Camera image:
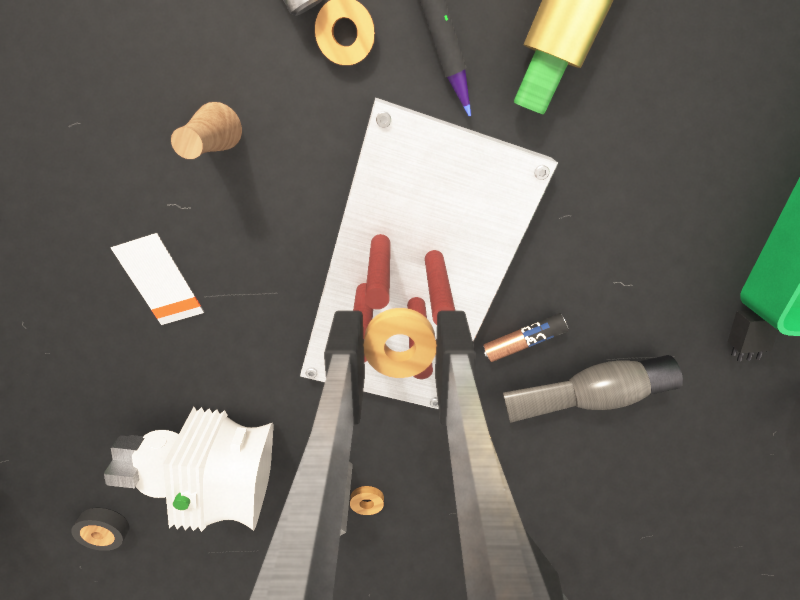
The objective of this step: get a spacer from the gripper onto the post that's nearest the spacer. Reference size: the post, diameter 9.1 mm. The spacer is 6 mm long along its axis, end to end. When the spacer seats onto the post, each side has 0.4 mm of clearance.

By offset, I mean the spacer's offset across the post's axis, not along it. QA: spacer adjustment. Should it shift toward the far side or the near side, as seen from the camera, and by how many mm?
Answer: Near side, 1.0 mm
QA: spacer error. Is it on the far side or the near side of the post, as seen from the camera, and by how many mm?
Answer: Far side, 1.0 mm
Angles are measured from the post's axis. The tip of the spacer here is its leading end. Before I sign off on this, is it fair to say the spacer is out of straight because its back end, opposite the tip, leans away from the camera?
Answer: No
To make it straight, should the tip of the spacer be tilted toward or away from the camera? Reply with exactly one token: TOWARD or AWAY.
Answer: TOWARD
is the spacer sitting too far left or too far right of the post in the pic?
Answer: too far right
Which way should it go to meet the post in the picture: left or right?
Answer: Left
